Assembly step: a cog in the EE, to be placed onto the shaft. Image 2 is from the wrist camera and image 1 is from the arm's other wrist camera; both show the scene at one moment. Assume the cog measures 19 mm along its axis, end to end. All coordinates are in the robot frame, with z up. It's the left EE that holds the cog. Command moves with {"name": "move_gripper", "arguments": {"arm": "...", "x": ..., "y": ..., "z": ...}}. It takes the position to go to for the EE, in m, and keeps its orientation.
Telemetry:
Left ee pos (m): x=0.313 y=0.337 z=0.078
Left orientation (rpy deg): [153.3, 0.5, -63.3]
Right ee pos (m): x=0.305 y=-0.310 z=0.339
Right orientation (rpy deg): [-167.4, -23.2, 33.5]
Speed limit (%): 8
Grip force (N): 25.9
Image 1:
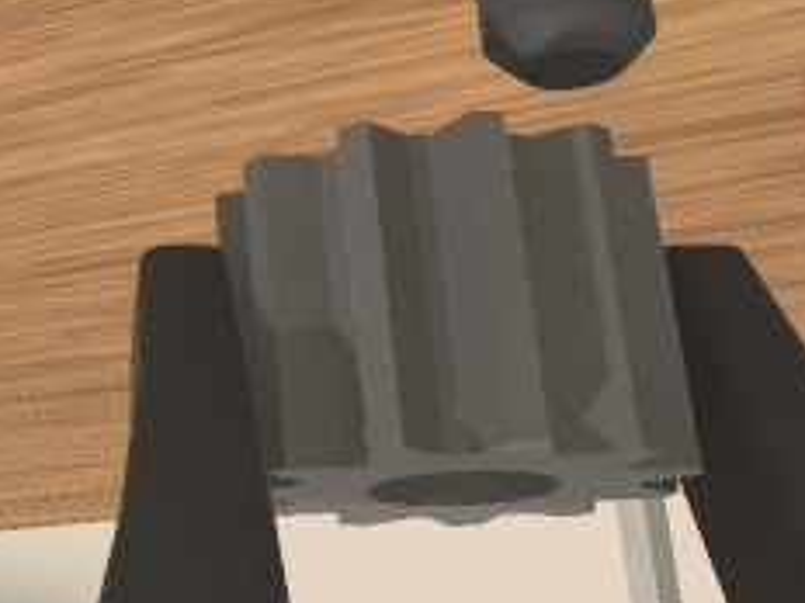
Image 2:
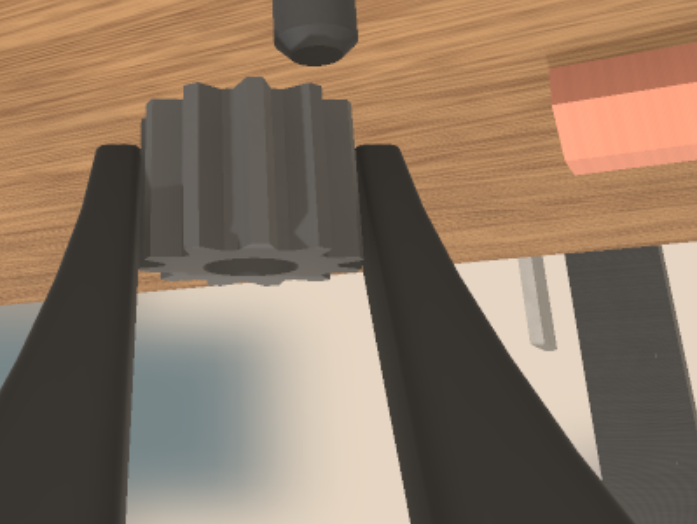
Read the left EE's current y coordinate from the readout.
0.337 m

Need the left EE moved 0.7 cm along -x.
{"name": "move_gripper", "arguments": {"arm": "left", "x": 0.306, "y": 0.337, "z": 0.078}}

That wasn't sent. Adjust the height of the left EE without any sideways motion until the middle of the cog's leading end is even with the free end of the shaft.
{"name": "move_gripper", "arguments": {"arm": "left", "x": 0.313, "y": 0.337, "z": 0.072}}
